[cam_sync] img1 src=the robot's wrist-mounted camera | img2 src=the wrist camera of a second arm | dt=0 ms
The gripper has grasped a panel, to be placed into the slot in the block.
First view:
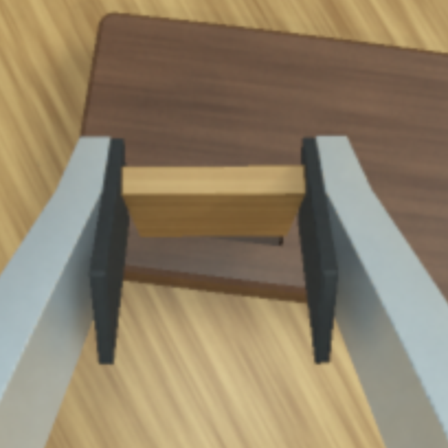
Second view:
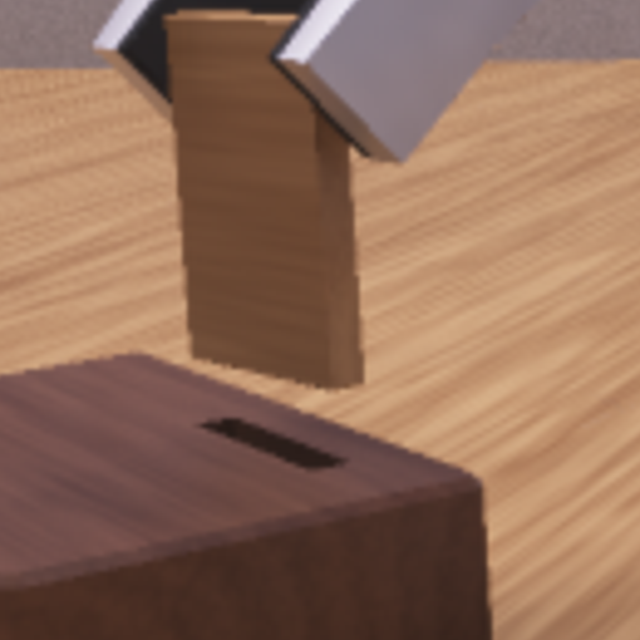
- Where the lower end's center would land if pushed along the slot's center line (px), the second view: x=279, y=440
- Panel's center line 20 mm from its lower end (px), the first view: x=213, y=205

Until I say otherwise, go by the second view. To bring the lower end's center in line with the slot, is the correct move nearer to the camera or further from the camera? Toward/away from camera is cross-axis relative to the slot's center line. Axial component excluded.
Nearer
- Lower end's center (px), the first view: x=213, y=225
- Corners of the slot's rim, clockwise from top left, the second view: x=195, y=424, x=234, y=417, x=351, y=462, x=310, y=471
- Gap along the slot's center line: 7.9 mm
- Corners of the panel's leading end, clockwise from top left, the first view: x=140, y=214, x=286, y=213, x=286, y=236, x=140, y=236
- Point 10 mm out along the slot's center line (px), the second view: x=264, y=355

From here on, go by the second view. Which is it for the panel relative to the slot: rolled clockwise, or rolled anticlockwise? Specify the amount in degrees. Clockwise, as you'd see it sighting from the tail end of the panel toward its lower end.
Anticlockwise, 8°
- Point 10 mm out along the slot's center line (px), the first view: x=212, y=216
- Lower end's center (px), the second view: x=274, y=371
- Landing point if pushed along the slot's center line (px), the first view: x=213, y=232
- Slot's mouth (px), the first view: x=212, y=225
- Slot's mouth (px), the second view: x=270, y=442
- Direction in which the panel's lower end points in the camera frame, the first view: [0.01, 0.24, 0.97]
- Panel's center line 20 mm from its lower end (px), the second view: x=262, y=194

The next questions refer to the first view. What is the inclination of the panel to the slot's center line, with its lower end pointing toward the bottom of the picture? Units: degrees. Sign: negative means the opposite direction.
0

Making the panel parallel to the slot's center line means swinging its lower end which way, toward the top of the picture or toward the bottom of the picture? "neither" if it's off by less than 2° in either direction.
neither
